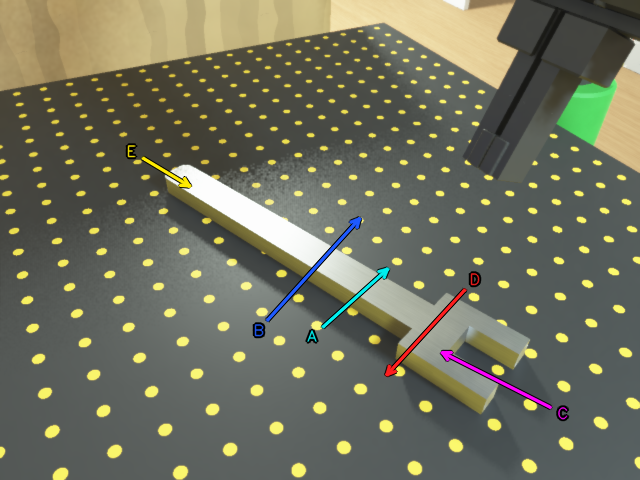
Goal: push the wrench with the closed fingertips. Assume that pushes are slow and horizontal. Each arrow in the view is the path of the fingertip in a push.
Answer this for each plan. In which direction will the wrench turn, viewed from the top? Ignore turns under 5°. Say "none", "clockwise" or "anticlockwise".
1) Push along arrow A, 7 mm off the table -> anticlockwise
